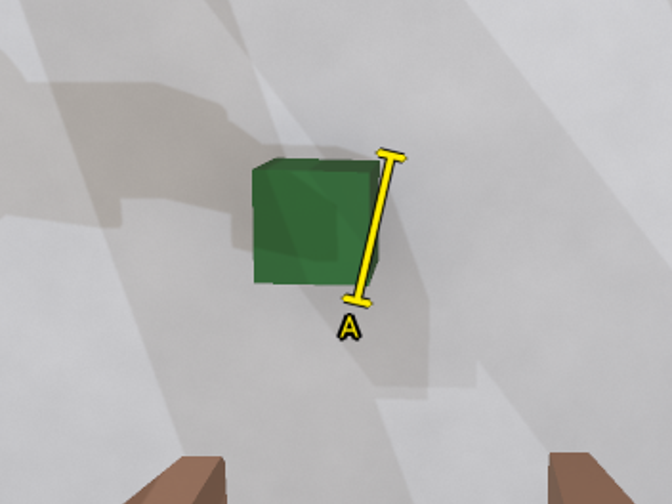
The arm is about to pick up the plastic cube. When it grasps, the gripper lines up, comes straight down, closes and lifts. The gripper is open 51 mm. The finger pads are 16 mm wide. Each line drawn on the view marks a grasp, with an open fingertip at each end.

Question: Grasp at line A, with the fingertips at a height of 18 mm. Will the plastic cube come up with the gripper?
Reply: Yes.
